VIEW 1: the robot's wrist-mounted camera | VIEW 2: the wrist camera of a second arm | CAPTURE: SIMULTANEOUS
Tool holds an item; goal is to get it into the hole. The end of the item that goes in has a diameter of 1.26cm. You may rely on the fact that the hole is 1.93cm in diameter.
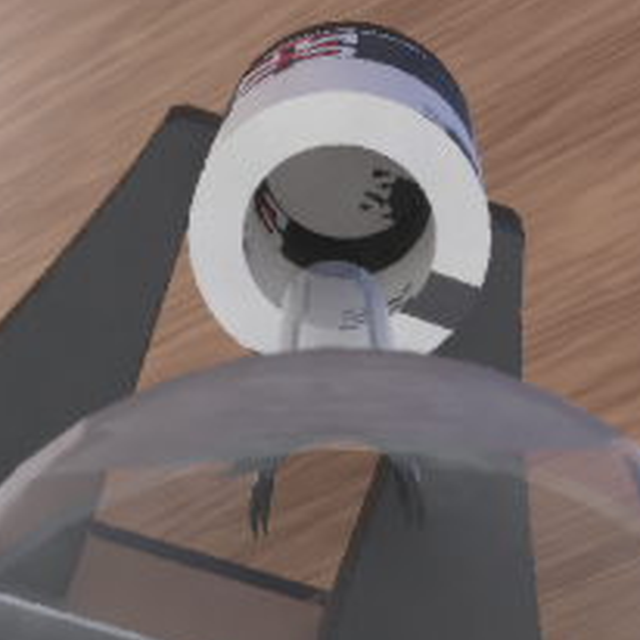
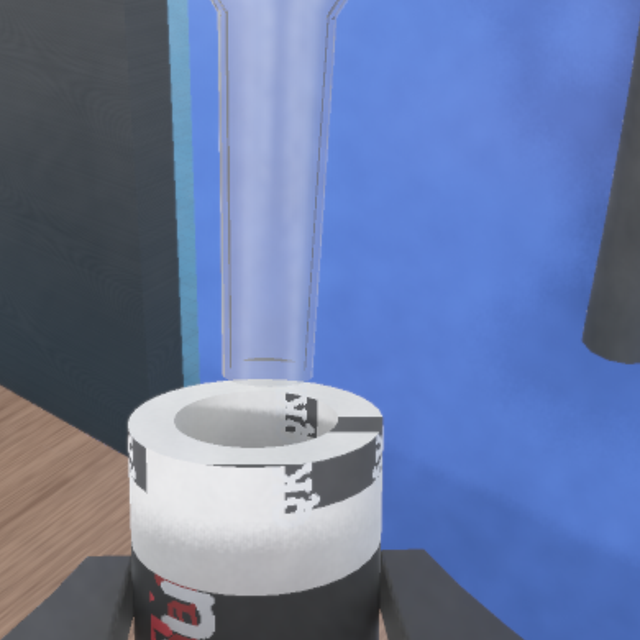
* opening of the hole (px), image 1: (339, 238)
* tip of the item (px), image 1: (334, 311)
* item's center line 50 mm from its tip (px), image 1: (337, 595)
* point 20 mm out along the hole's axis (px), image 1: (332, 316)
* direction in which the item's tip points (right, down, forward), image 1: [-0.04, -0.16, 0.99]
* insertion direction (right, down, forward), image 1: [0.00, -0.18, 0.98]
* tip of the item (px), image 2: (267, 374)
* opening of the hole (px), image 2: (256, 417)
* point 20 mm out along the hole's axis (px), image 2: (255, 249)
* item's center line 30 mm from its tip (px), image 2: (275, 100)
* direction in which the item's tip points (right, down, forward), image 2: [-0.03, 0.99, 0.14]
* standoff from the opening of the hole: 6.7 mm
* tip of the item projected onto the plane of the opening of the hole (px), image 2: (267, 431)
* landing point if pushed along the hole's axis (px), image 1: (336, 285)
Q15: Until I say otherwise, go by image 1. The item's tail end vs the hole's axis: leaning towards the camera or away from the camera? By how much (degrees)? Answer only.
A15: towards, 1 degree
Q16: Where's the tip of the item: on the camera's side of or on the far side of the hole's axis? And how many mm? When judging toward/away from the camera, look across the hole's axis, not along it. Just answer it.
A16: far side, 4.9 mm
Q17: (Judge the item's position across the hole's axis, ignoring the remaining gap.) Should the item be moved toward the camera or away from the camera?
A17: toward the camera
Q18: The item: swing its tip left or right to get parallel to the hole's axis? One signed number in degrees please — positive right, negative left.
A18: 2
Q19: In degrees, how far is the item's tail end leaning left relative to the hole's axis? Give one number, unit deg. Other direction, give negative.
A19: -2
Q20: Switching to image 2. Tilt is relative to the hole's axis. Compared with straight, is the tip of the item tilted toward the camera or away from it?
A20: The tip is tilted 2° toward the camera.
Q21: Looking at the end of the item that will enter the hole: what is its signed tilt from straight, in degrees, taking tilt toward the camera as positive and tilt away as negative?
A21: 2°
